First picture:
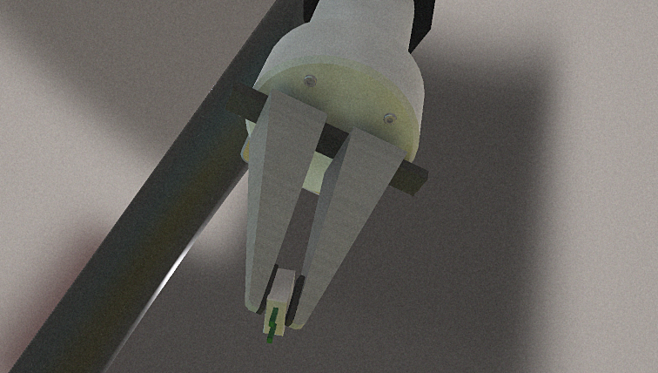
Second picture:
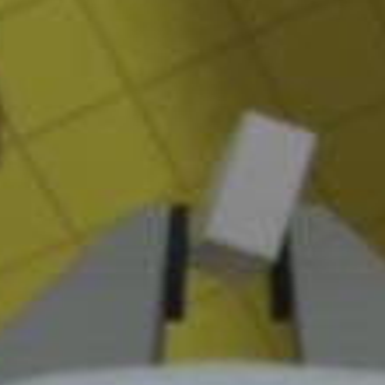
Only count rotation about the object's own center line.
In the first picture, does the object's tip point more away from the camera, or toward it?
Toward
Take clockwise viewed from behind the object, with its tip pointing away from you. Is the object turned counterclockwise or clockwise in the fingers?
Clockwise
